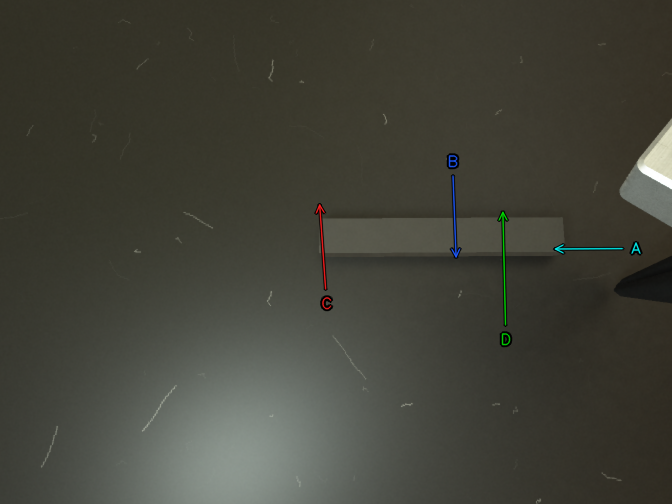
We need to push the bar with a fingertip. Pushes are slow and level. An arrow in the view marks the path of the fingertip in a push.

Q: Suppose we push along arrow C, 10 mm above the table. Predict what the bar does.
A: It slides, and turns clockwise by about 20° (seen from above).
